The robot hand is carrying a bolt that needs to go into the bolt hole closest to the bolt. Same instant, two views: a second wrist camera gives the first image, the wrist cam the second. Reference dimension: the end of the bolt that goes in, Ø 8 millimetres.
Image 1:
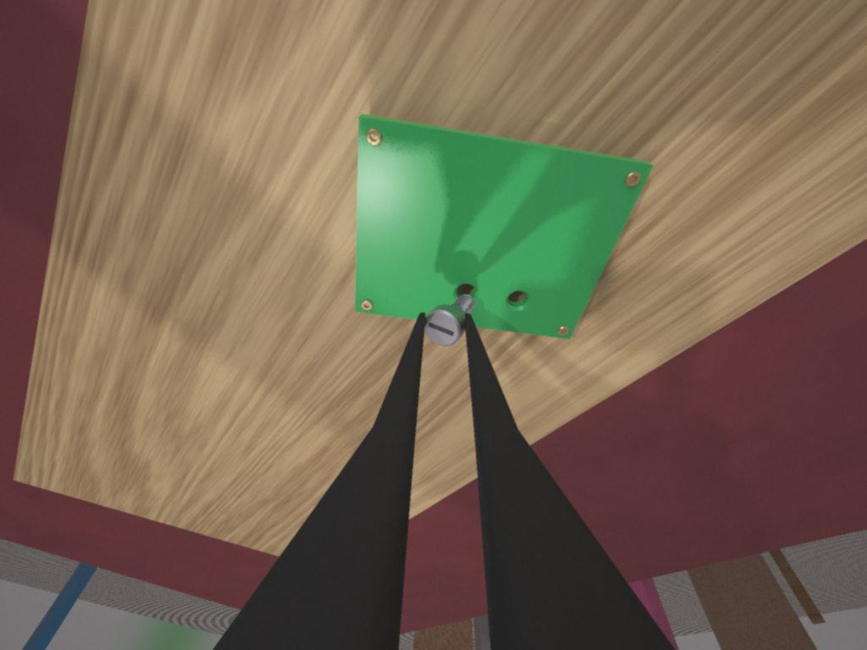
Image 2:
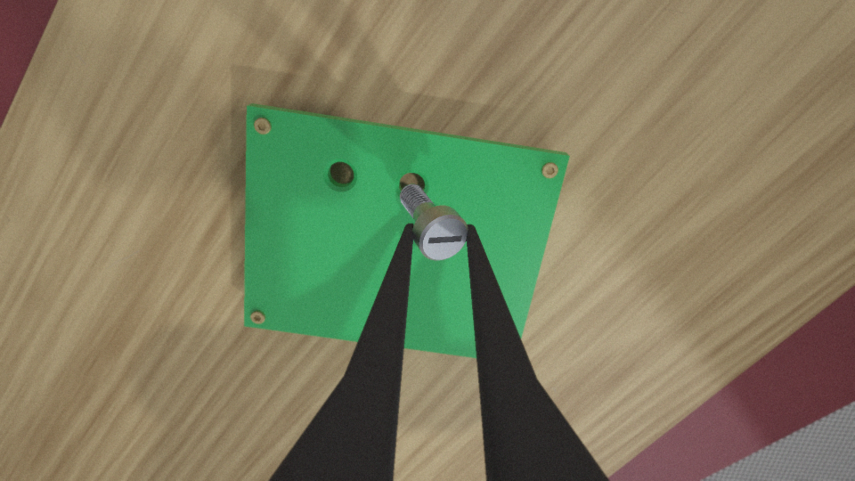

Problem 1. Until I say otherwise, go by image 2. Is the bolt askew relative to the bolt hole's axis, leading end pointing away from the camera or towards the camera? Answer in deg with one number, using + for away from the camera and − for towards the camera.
-8
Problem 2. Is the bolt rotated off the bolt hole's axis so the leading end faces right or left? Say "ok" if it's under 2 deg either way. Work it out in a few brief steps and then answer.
Leading end at x=410, y=194
20 mm back along its center line: x=434, y=225
If it were straight, that would be at x=407, y=215
The difference has a component of 28.9 px right
At about 3.45 px/mm, that's 28.9 / 3.45 = 8.4 mm
Its back end leans asin(8.4 / 20) = 25° that way, so its leading end points left
Answer: left
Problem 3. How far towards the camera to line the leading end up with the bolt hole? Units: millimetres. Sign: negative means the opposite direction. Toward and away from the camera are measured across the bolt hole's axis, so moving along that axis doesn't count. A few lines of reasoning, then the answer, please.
Image 2: leading end at x=410, y=194, bolt hole at x=411, y=186
Image 1: leading end at x=466, y=302, bolt hole at x=465, y=293
Let g be the gap along the axis, d the offset away from image 2's camera, and s the offset to the right in image 2
s ≈ 0.0 mm
In image 2 it looks 2.6 mm out along the axis: 0.3 g + 0.96 d = 2.6
In image 1 it looks 3.8 mm out along the axis: 0.56 g - 0.8 d - 0.22 s = 3.8
Solving: g = 7.4 mm, d = 0.4 mm
Answer: 0.4
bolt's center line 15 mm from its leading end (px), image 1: x=453, y=315
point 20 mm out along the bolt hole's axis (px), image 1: x=467, y=321
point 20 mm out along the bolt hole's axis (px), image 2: x=408, y=206
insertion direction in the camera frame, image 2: [0.02, -0.39, 0.92]
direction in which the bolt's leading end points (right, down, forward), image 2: [-0.38, -0.53, 0.76]
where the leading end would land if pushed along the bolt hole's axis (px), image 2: x=411, y=187
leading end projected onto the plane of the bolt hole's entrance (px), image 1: x=466, y=293
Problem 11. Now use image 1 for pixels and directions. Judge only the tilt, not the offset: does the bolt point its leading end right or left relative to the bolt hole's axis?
right
